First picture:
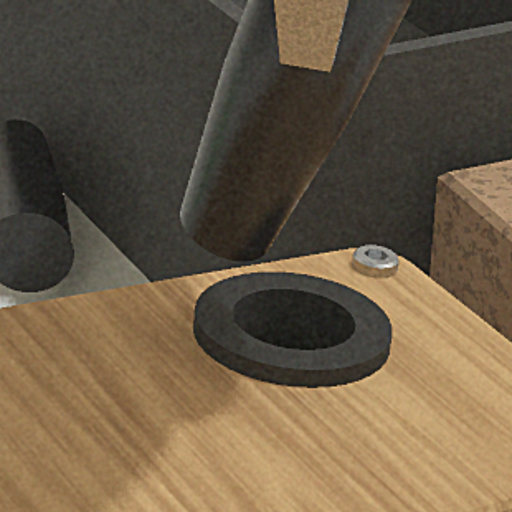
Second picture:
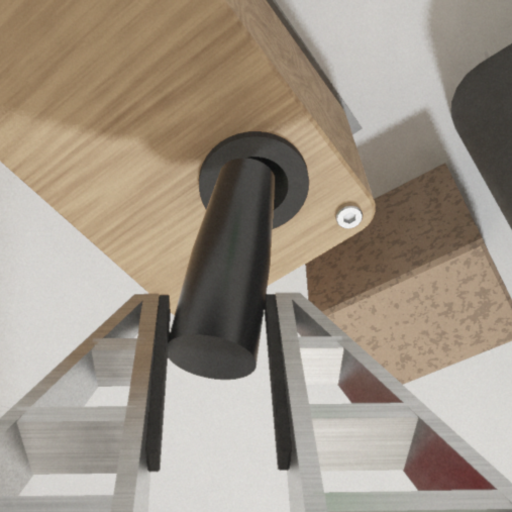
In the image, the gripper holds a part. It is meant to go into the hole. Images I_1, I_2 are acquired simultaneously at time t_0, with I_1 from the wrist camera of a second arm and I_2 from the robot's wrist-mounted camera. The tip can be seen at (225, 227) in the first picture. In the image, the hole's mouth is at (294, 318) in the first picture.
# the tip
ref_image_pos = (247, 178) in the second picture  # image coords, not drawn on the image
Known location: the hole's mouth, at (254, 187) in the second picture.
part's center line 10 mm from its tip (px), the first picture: (260, 150)
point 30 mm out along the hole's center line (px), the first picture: (327, 34)
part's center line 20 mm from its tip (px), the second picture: (227, 274)
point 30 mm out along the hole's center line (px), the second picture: (262, 290)
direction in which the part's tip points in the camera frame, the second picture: [0.16, -0.84, 0.52]
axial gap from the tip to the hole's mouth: 9.7 mm
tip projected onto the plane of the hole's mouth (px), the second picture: (245, 149)
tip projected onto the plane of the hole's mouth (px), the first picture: (217, 314)
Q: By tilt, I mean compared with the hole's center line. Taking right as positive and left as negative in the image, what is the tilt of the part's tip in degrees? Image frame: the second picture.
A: 12°
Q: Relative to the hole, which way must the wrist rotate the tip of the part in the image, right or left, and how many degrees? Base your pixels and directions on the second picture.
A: Left, 12 degrees
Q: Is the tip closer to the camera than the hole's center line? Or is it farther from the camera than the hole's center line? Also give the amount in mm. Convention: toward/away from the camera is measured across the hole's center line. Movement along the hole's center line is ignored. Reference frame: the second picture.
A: 7.9 mm closer
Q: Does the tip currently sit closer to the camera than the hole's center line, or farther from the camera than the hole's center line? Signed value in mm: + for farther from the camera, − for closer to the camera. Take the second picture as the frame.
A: -7.9
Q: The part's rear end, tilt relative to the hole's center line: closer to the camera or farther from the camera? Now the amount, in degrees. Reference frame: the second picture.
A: 16 deg farther
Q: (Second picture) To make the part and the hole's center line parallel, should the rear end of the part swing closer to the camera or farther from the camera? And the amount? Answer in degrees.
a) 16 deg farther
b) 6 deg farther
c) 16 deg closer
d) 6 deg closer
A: c
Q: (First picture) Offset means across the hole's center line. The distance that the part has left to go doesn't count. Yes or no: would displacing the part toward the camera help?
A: No
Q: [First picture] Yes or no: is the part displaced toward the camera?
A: Yes
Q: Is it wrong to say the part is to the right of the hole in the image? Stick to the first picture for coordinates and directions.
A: Yes
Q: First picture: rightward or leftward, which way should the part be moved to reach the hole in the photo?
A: rightward
